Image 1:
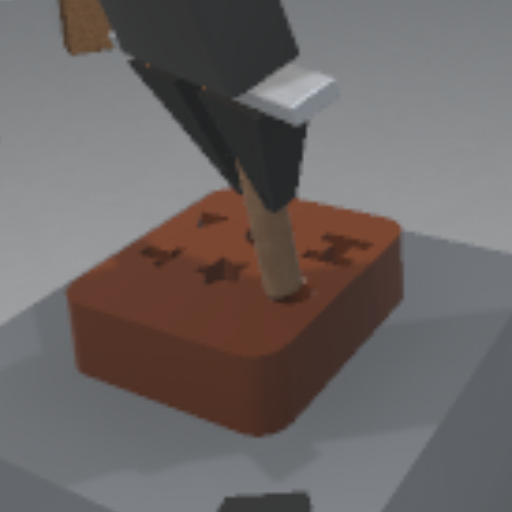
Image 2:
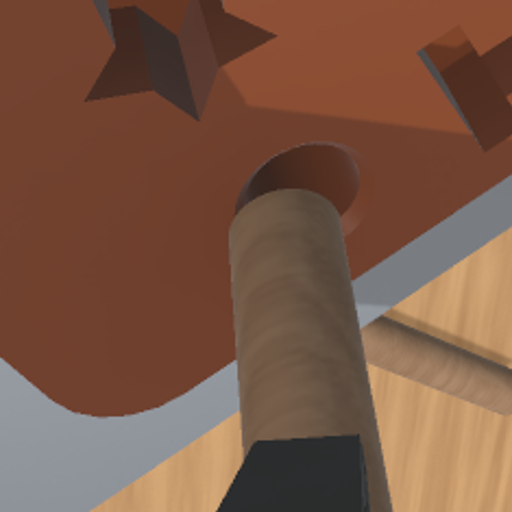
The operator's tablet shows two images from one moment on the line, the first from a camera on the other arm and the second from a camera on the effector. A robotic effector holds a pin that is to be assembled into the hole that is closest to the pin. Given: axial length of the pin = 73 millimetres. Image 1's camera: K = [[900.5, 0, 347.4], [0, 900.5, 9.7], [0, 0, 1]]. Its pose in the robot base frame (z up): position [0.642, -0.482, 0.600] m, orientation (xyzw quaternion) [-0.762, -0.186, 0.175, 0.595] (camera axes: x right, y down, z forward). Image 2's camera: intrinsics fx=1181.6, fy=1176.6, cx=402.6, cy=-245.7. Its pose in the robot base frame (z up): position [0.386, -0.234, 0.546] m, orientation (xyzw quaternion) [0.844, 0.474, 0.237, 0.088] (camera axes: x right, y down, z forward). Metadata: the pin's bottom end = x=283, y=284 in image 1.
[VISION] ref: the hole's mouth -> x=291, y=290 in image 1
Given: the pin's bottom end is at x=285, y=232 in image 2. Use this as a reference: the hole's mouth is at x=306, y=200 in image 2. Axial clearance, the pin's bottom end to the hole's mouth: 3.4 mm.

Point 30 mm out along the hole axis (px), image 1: x=286, y=206
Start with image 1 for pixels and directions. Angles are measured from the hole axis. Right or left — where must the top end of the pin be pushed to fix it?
It must be pushed to the right.
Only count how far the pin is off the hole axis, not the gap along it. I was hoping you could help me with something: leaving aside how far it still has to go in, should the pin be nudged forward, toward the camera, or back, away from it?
back
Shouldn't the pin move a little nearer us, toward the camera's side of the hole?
No
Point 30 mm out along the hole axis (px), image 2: x=384, y=423
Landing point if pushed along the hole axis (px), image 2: x=278, y=210
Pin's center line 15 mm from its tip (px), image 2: x=298, y=343
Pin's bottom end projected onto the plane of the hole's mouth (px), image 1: x=283, y=294
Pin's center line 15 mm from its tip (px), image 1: x=274, y=245
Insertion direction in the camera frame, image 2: [-0.32, -0.37, 0.87]
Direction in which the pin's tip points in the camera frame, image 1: [0.15, 0.94, 0.31]
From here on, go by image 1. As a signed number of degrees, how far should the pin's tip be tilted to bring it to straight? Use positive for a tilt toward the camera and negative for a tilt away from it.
+4.1°
